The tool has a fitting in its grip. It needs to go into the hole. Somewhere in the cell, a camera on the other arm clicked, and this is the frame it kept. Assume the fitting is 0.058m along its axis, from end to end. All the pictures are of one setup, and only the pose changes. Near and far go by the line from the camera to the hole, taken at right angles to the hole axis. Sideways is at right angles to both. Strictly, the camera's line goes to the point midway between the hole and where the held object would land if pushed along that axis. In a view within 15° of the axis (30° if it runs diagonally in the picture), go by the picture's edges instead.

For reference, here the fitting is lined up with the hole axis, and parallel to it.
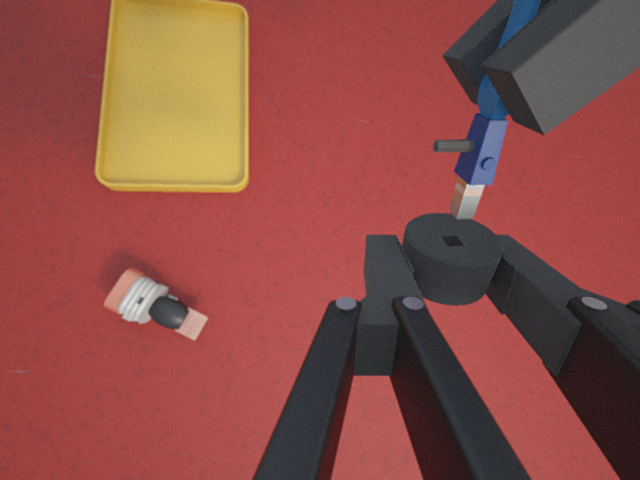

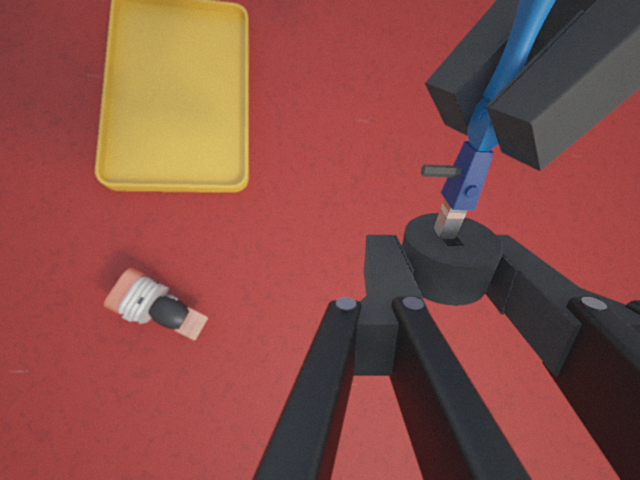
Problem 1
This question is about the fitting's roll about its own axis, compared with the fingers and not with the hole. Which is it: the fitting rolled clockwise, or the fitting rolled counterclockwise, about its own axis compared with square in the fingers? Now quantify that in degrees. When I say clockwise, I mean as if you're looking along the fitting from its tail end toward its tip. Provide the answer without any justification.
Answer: 22 degrees clockwise
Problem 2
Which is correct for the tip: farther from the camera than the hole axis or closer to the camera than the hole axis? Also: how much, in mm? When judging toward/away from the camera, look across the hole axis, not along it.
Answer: 2 mm closer
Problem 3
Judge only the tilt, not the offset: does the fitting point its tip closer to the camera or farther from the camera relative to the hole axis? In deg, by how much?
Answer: 2 degrees farther
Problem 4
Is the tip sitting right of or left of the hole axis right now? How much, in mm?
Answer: 3 mm left
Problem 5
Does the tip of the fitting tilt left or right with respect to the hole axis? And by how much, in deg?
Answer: 4 degrees left
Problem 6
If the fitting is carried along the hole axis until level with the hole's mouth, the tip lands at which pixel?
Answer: (441, 241)

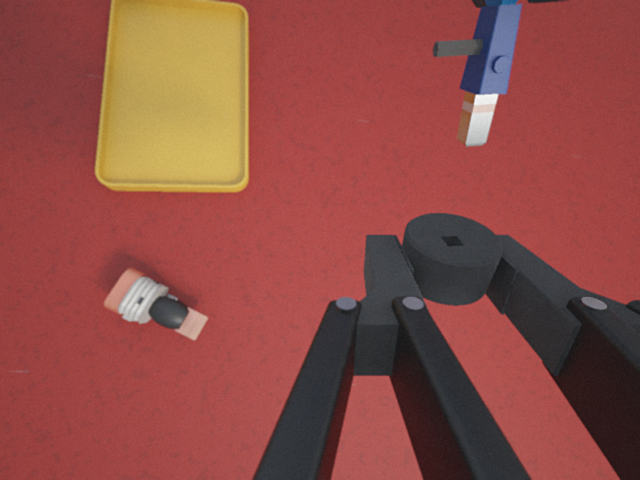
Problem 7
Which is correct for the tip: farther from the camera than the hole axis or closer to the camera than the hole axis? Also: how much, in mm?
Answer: 2 mm closer
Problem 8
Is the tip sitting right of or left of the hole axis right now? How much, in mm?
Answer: 3 mm left
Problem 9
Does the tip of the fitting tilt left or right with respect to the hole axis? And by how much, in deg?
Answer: 3 degrees right
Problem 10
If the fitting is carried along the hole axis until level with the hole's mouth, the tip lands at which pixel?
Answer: (441, 242)

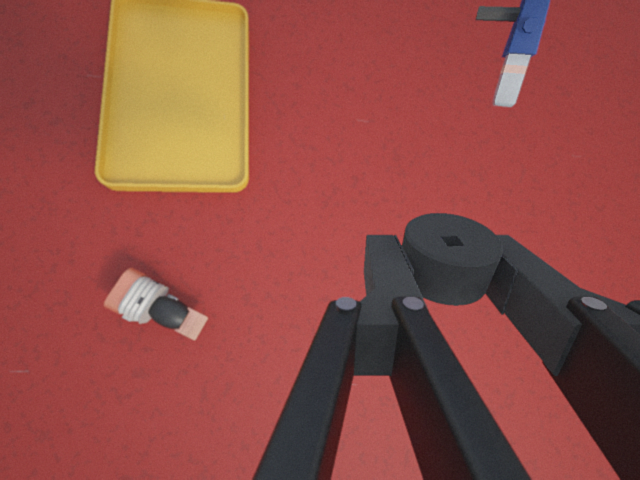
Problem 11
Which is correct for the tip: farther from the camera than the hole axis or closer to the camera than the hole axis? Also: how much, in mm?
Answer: 15 mm farther
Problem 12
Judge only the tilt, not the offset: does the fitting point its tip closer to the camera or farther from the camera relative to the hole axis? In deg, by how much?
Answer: 12 degrees closer
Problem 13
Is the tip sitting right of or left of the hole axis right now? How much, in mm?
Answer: 2 mm right
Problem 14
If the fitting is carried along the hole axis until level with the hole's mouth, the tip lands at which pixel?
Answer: (465, 219)

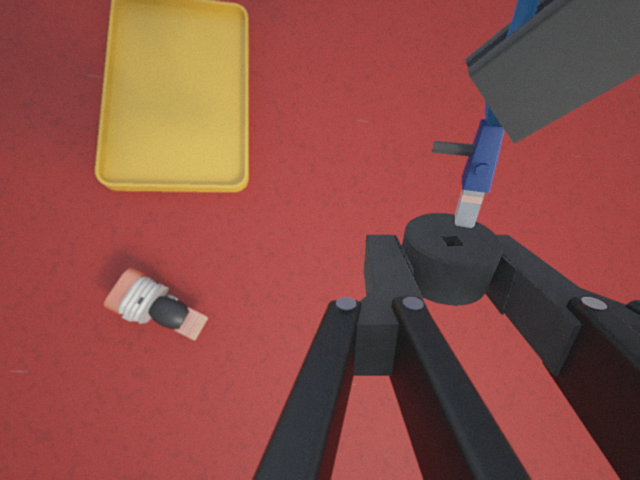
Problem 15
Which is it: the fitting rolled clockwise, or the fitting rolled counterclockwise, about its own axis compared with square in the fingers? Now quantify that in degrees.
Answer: 0 degrees
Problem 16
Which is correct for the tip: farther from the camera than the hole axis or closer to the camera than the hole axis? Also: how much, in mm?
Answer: 2 mm closer
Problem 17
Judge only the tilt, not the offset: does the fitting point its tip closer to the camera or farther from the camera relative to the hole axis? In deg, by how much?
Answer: 1 degree closer
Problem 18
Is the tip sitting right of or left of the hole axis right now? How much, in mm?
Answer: 1 mm right
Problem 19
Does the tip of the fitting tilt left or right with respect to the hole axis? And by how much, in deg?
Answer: 1 degree right
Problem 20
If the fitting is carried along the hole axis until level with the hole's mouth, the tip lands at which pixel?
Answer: (456, 245)

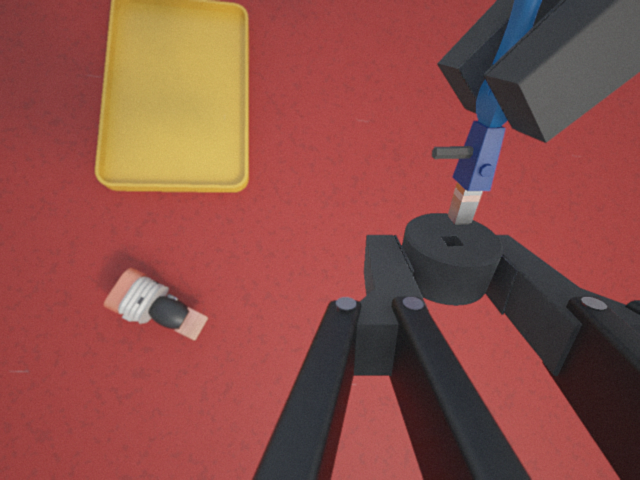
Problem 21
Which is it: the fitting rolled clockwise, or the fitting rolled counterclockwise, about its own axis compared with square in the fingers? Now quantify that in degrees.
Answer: 6 degrees clockwise
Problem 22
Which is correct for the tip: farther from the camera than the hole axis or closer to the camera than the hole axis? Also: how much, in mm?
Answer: 0 mm
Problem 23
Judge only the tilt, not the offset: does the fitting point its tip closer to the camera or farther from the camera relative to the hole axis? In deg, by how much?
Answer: 0 degrees
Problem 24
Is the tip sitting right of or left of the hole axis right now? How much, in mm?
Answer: 0 mm
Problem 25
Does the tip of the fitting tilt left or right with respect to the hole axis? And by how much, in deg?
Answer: 0 degrees
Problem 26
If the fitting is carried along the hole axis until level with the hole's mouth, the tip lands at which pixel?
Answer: (452, 240)

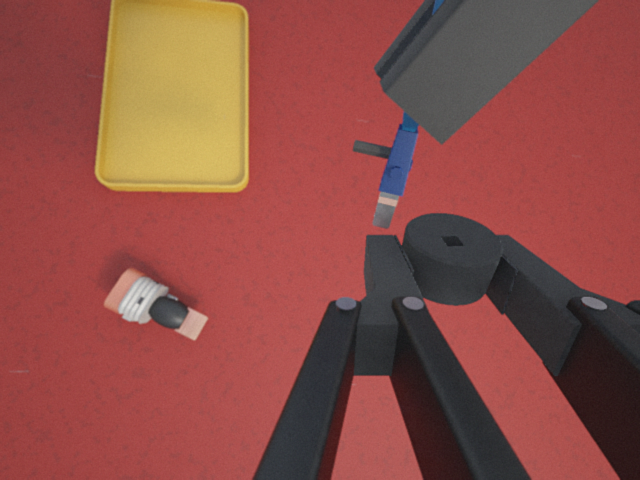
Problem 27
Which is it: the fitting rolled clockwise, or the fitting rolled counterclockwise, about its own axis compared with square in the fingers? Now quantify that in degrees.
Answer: 11 degrees clockwise
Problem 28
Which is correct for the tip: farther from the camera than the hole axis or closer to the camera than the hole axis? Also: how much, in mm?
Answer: 9 mm closer
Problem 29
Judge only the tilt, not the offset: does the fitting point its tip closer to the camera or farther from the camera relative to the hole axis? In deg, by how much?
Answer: 3 degrees closer
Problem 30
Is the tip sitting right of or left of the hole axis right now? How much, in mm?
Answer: 21 mm left
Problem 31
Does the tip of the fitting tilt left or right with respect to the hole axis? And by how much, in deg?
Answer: 6 degrees left
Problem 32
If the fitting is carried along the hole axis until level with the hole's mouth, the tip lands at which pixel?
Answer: (378, 241)

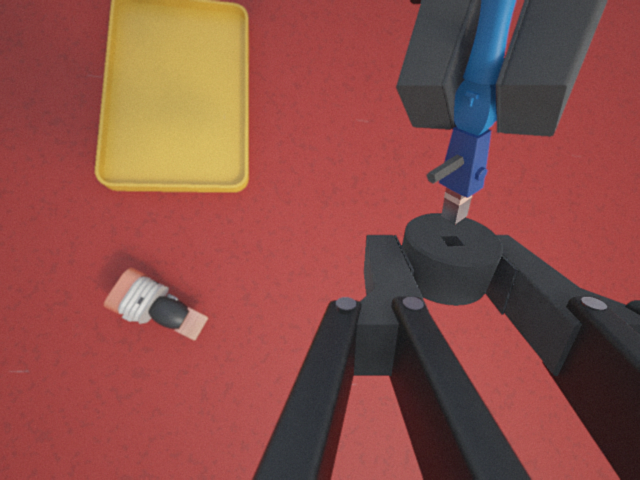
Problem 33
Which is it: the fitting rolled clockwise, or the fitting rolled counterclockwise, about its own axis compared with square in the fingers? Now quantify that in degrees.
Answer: 21 degrees clockwise
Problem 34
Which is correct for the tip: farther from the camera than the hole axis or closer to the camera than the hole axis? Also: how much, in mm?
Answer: 1 mm closer
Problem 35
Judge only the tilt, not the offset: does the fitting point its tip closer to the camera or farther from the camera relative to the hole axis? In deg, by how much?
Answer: 14 degrees farther
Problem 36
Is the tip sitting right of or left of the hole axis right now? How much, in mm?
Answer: 2 mm left
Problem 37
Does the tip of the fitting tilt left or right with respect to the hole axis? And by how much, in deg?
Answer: 3 degrees right
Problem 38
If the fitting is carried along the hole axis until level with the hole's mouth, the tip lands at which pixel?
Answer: (446, 241)
